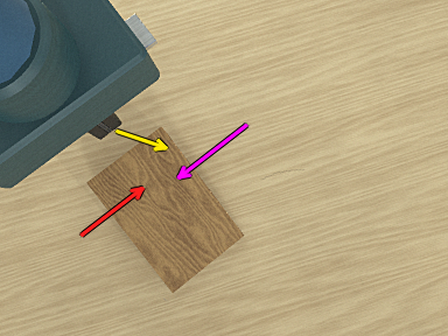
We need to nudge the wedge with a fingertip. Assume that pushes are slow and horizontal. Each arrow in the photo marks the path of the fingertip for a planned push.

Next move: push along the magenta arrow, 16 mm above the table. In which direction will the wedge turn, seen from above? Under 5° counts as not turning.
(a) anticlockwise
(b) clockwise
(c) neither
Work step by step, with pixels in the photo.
The push goes from [246, 125] to [179, 177].
In the photo, it goes mostly left.
The center of mass is at [157, 195].
The push's line passes through the center of mass.
Pushing left, through the center of mass, slides it with almost no turn.
Answer: c
